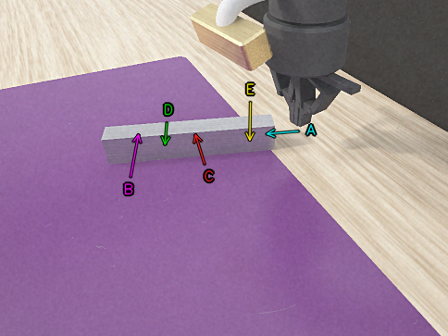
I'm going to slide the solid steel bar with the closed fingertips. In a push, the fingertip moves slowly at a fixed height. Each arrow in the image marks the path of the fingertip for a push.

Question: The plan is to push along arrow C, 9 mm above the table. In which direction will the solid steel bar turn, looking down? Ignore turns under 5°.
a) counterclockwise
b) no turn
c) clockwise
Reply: a
